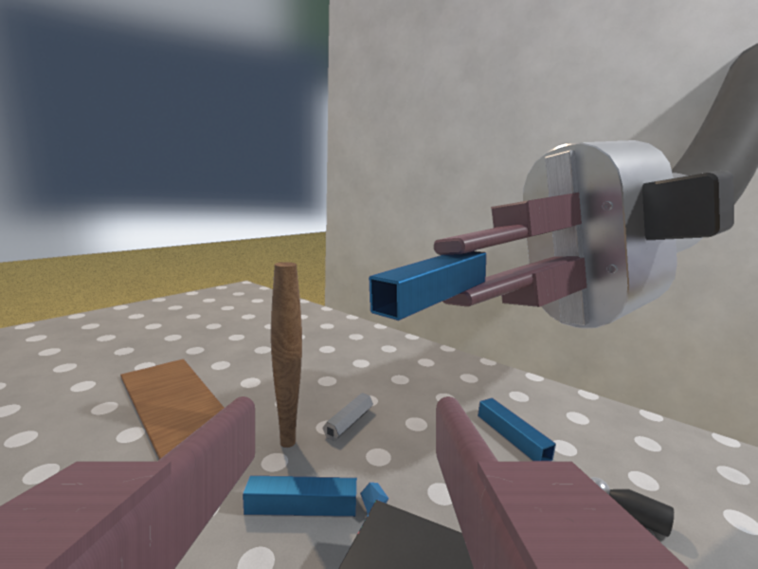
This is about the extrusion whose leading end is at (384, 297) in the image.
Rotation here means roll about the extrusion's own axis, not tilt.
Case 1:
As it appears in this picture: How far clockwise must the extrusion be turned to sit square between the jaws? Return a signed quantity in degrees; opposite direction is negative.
-10
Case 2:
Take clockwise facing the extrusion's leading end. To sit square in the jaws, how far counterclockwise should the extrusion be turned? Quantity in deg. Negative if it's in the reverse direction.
10
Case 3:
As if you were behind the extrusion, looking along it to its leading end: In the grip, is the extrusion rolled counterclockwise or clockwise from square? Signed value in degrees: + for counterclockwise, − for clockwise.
10
